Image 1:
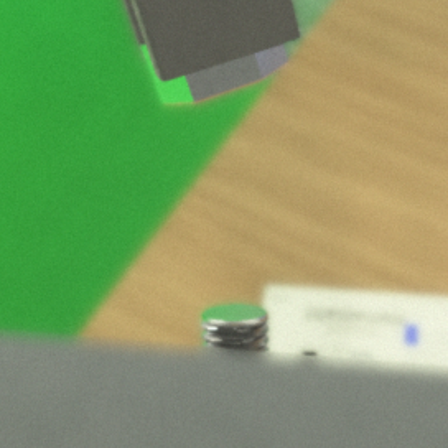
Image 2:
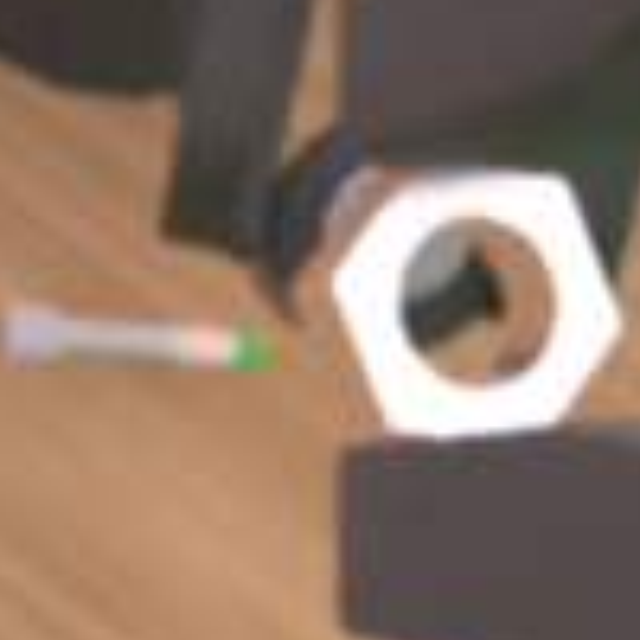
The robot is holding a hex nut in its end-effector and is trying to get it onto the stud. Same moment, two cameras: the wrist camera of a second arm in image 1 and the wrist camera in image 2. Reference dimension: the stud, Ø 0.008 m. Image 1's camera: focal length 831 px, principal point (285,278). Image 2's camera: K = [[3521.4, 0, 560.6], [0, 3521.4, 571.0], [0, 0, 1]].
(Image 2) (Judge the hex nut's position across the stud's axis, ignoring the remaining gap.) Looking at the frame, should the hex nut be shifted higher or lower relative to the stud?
Higher
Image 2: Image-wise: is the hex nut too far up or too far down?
Too far down
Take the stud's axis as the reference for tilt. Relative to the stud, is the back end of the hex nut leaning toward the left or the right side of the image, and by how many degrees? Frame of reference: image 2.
Toward the right side, 19 degrees
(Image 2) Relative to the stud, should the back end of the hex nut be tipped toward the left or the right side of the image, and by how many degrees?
Toward the left side, 19 degrees
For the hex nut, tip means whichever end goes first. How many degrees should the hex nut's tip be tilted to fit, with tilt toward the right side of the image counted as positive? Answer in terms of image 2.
19°
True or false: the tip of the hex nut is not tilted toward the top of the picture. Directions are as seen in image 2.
True
